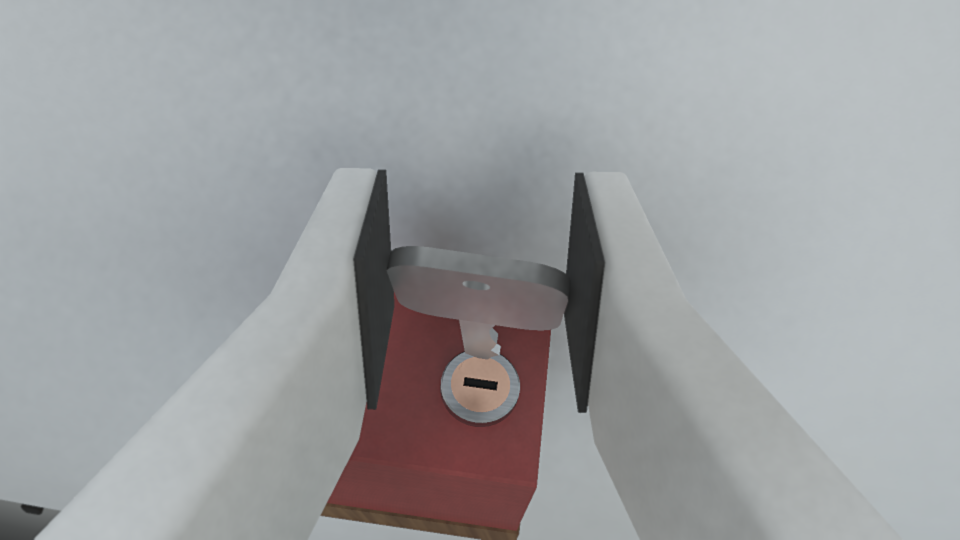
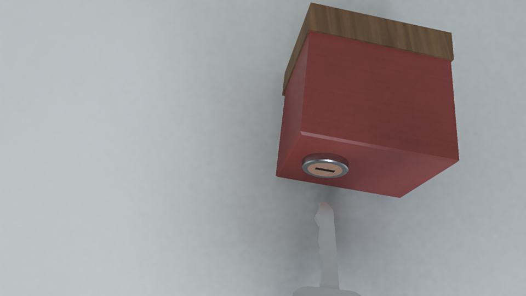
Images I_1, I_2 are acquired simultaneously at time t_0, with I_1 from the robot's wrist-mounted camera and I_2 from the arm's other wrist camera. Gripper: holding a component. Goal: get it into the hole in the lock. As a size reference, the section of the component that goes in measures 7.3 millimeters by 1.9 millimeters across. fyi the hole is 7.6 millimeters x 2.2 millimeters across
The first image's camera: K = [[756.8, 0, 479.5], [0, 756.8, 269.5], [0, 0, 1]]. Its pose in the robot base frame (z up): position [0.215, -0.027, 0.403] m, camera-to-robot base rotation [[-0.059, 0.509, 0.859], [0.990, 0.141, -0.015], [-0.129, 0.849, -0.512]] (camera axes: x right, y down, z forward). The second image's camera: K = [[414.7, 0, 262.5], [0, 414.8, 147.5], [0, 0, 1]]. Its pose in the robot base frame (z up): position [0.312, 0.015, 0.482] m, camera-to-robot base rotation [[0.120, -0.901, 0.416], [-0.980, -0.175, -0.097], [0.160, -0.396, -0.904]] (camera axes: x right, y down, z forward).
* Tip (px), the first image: [483, 354]
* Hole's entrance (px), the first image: [480, 383]
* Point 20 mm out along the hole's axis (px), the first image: [486, 346]
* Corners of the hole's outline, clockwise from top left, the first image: [464, 376], [498, 381], [496, 390], [463, 385]
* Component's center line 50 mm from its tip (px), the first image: [478, 283]
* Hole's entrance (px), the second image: [324, 169]
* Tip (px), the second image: [322, 203]
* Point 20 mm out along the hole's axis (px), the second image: [321, 220]
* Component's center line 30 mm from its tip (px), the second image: [327, 282]
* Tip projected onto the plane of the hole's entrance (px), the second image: [324, 171]
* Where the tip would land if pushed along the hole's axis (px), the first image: [480, 378]
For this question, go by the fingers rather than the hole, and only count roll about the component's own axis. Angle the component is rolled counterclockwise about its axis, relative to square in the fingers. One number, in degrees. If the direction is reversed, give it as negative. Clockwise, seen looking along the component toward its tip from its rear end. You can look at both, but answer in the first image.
-8
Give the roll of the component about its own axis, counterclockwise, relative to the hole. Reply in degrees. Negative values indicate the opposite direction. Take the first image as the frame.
-1
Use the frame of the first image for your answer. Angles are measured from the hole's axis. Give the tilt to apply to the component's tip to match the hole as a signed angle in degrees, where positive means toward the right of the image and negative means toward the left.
-3°
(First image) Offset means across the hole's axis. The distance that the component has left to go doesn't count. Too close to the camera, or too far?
Too far.
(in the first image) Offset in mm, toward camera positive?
-1.3 mm
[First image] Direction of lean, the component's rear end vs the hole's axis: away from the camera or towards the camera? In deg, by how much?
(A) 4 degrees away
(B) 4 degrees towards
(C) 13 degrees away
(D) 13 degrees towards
D
